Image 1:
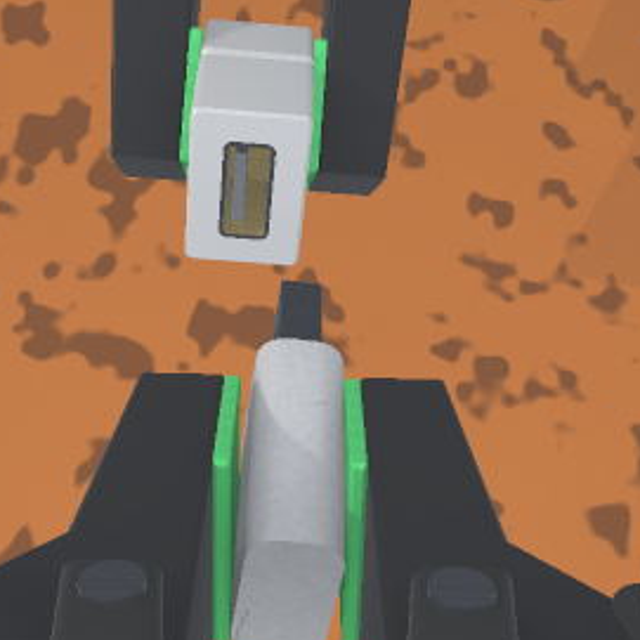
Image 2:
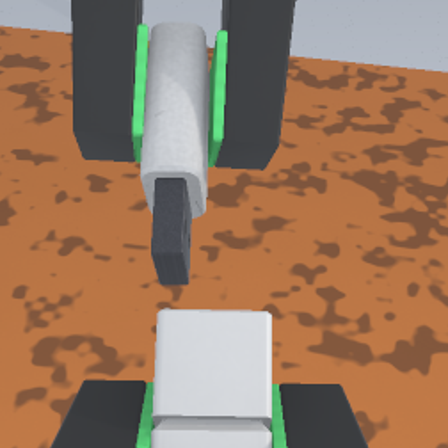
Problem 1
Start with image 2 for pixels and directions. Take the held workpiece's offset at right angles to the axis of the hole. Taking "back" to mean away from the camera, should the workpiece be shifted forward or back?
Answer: forward

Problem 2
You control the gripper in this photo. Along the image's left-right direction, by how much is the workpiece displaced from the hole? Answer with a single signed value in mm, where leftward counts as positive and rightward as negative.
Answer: +6 mm

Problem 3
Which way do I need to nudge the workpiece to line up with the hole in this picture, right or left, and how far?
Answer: Right, 6 mm

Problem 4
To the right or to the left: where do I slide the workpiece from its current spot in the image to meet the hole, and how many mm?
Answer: To the right, 6 mm
